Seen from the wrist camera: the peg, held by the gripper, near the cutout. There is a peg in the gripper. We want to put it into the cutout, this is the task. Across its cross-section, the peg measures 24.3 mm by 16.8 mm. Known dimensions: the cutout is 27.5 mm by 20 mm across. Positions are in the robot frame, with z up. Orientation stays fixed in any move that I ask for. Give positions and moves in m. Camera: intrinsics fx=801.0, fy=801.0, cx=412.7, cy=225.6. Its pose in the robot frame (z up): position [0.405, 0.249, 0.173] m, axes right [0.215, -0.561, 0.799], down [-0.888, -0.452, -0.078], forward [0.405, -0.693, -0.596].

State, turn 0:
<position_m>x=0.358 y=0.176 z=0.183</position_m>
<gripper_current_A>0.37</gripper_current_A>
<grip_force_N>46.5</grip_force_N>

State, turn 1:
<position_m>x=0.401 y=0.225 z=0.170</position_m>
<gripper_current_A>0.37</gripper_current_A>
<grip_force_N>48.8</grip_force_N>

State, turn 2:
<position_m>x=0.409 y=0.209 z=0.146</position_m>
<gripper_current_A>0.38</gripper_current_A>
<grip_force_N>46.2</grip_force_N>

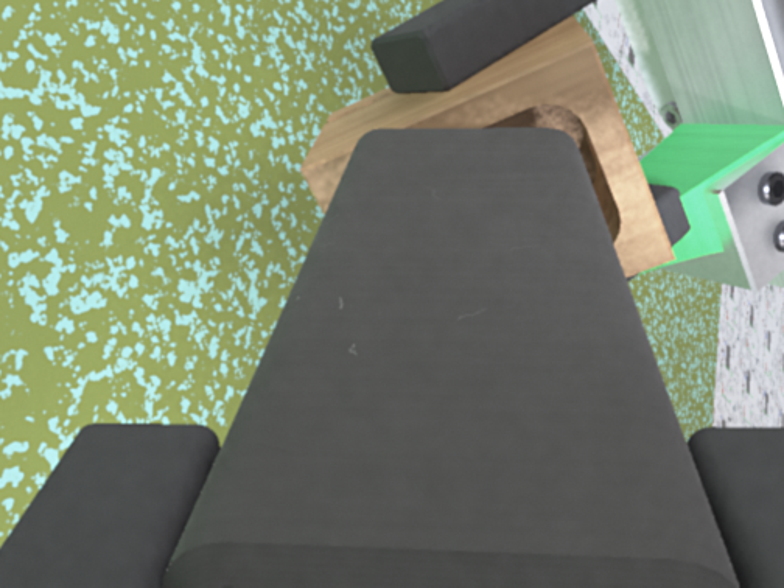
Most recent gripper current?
0.38 A
